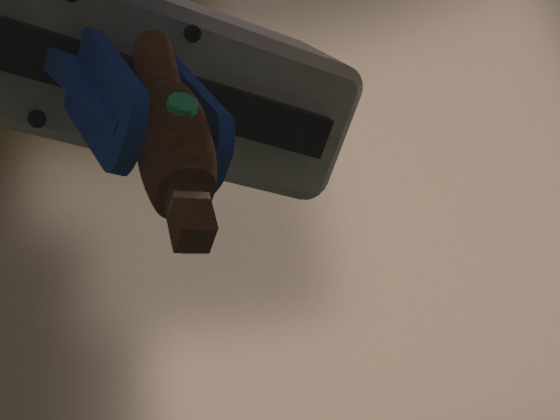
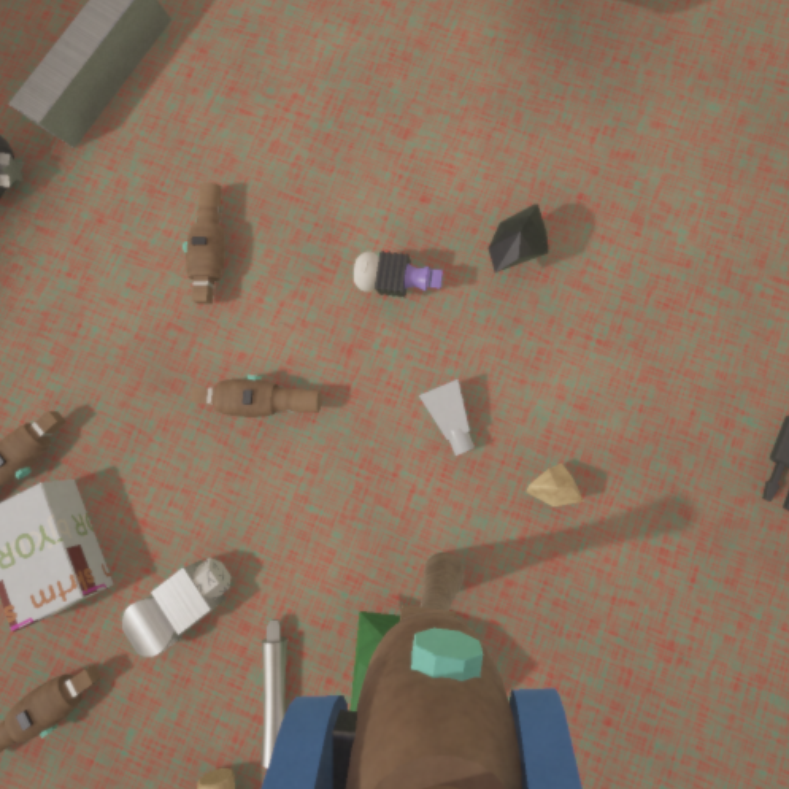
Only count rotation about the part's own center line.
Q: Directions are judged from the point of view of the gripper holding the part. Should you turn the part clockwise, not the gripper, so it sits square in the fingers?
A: no

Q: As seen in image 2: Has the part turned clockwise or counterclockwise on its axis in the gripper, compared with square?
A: clockwise

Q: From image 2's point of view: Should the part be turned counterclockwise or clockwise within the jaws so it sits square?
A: counterclockwise
